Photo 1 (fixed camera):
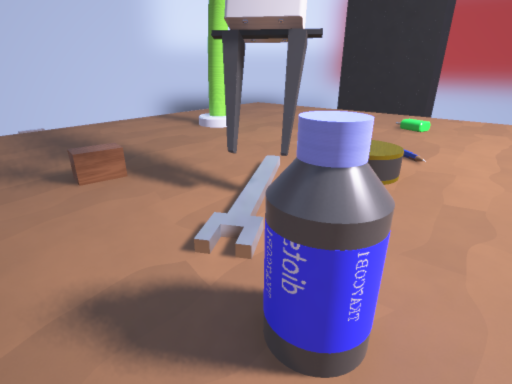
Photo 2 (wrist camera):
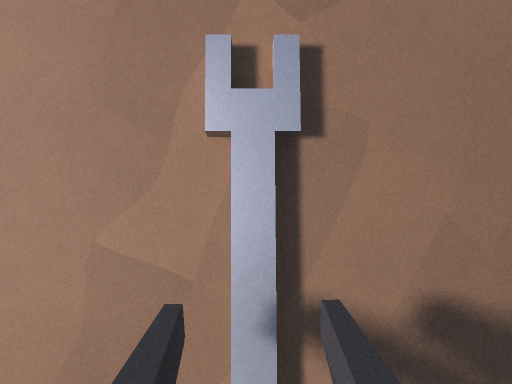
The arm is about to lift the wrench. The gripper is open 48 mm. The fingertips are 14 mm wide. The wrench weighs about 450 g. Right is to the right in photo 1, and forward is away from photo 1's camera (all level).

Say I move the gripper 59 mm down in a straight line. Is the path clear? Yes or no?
No
